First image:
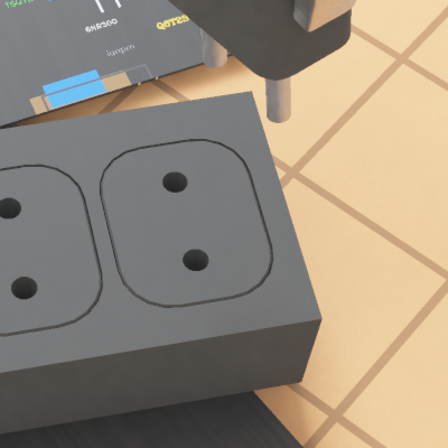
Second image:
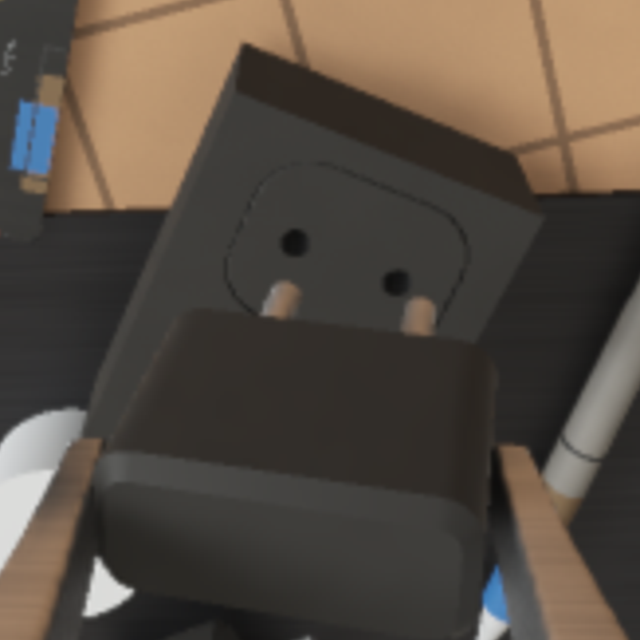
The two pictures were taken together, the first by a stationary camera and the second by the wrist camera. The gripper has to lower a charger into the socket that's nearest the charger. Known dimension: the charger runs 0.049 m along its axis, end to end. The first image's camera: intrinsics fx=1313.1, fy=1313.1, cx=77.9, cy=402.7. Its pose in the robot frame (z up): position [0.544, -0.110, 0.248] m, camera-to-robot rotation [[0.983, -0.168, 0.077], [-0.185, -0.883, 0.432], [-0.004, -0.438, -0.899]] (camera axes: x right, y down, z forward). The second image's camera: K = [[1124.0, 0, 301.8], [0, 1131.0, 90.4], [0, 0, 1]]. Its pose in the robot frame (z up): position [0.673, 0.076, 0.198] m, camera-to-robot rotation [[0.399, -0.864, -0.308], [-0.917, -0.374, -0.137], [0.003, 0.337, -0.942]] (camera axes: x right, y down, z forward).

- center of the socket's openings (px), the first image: (185, 220)
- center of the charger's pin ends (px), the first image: (246, 88)
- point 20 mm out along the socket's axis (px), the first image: (192, 160)
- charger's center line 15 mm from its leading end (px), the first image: (242, 22)
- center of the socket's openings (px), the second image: (346, 263)
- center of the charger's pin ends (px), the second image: (353, 301)
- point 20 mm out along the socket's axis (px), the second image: (352, 326)
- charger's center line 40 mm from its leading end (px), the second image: (294, 501)
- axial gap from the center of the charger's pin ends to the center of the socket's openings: 32.1 mm
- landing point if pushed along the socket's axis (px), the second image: (344, 202)
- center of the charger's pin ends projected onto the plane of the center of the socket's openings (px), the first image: (229, 192)
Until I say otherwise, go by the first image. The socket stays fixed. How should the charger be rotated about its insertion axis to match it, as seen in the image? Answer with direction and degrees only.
clockwise 23 degrees
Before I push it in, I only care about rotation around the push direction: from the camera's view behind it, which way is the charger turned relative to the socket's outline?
Counterclockwise
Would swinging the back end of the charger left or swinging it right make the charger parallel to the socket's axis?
right
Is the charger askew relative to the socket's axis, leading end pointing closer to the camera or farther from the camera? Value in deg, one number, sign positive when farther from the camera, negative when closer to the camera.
-7
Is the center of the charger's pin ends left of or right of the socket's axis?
right
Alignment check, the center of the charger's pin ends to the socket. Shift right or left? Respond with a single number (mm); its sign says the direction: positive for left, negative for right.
7.9
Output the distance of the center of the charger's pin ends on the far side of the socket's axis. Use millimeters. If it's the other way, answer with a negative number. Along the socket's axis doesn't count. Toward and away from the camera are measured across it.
8.3
